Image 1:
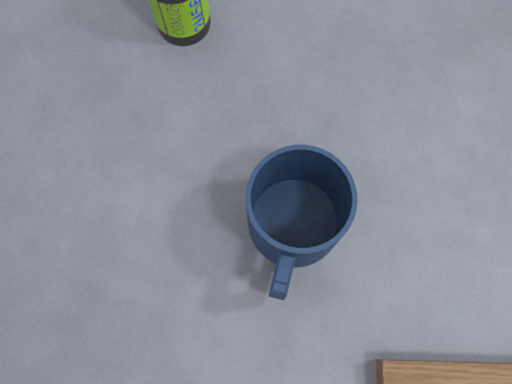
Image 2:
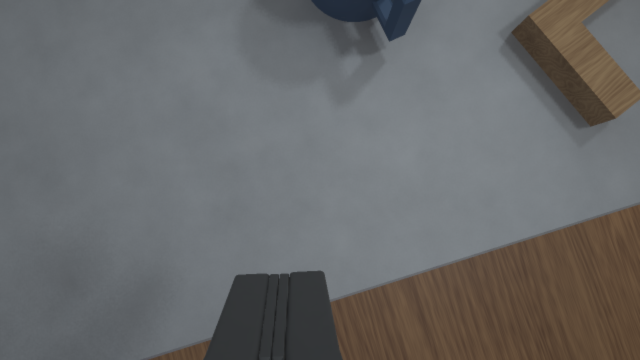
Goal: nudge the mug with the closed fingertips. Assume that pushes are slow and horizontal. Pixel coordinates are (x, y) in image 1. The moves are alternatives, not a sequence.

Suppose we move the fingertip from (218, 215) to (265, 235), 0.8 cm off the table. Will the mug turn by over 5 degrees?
Yes.

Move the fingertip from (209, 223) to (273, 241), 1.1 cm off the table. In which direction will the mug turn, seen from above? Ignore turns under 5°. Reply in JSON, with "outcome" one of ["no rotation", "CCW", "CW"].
{"outcome": "CCW"}

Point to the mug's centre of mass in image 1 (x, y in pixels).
(295, 220)

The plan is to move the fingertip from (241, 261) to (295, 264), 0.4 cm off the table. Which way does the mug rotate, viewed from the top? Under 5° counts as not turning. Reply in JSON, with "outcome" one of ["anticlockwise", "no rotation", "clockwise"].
{"outcome": "anticlockwise"}
